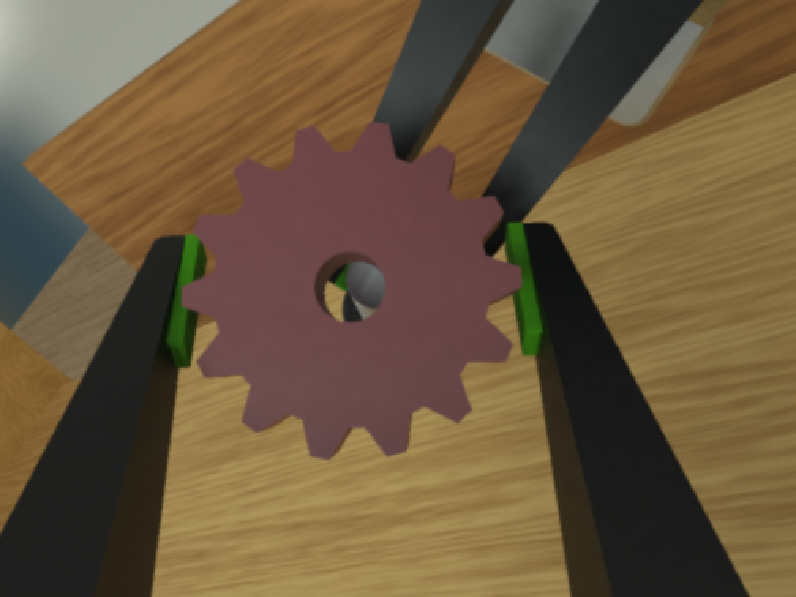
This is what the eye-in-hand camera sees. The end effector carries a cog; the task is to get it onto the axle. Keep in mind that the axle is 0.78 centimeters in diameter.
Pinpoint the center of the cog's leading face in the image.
(357, 294)
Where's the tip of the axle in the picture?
(376, 278)
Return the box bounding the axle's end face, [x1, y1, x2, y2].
[346, 248, 407, 308]
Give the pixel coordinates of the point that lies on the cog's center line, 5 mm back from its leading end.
(353, 290)
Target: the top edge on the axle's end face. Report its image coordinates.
(376, 248)
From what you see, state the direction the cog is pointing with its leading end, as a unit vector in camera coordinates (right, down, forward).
[0.06, 0.12, 0.99]
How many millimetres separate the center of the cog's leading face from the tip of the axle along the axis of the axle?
Can't tell exactly when looking along the axis: probably 0 to 13 mm. A side view would help.
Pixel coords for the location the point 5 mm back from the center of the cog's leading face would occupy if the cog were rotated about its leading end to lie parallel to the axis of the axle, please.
(355, 290)
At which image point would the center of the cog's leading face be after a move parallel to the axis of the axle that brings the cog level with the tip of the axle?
(358, 296)
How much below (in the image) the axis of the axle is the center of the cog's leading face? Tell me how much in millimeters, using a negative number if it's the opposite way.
2.3
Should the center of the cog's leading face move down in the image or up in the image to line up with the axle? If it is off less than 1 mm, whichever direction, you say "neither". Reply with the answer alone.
up
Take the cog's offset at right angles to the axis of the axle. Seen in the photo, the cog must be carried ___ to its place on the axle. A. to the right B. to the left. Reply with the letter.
A
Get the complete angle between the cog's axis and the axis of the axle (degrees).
3°
